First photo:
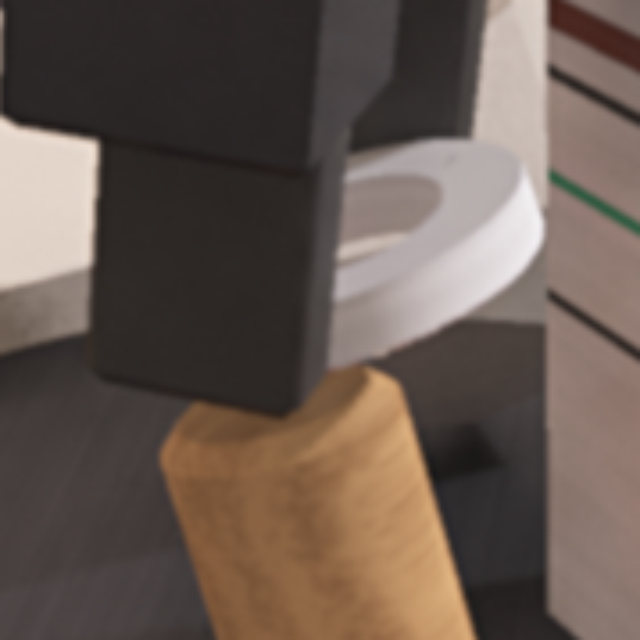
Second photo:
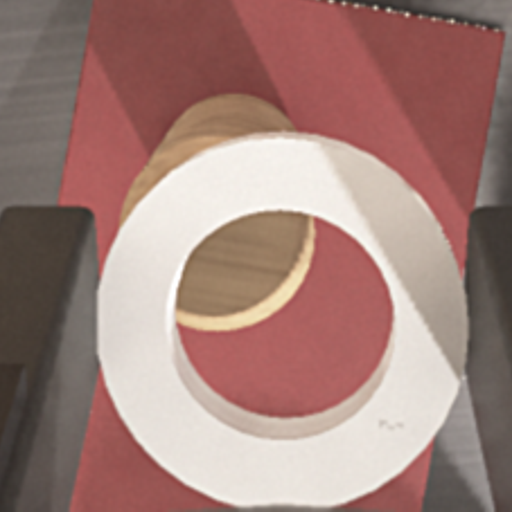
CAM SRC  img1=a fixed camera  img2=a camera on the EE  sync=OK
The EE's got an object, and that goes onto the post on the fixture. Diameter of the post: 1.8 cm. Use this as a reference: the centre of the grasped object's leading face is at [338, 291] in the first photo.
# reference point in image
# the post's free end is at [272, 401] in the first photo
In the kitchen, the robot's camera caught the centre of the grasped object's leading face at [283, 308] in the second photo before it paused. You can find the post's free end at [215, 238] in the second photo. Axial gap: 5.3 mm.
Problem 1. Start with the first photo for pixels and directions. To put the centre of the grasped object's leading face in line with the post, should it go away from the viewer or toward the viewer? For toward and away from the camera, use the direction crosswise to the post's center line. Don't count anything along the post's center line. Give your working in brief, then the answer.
The first photo: leading end at [338, 291], post at [272, 401]
The second photo: leading end at [283, 308], post at [215, 238]
Let g be the gap along the axis, d the offset away from the first photo's camera, and s the offset to the right in the first photo
s ≈ 6.8 mm
In the first photo it looks 6.2 mm out along the axis: 0.95 g + 0.32 d - 0.01 s = 6.2
In the second photo it looks 7.1 mm across the axis (right is positive): 0.8 d + 0.6 s = 7.1
Solving: g = 5.3 mm, d = 3.8 mm
=> toward
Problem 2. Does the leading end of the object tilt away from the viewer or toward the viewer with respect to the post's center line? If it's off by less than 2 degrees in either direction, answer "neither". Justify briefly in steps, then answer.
Leading end at [338, 291]
10 mm back along its center line: [294, 166]
If it were straight, that would be at [300, 162]
The difference has a component of 1.6 px toward the viewer
At about 3.5 px/mm, that's 1.6 / 3.5 = 0.5 mm
Its tail end leans asin(0.5 / 10) = 3° that way, so its leading end points away from the viewer
=> away
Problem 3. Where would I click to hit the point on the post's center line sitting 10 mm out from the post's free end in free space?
[233, 273]
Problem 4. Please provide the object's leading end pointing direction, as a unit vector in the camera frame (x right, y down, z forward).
[0.36, 0.88, 0.30]
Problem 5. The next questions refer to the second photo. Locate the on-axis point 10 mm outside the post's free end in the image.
[208, 267]
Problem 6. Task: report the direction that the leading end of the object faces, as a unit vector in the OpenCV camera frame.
[0.06, 0.02, 1.00]
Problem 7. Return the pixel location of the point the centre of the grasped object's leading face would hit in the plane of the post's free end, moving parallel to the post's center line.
[283, 291]
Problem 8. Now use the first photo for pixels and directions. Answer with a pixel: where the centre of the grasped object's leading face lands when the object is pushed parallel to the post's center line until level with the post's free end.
[358, 358]
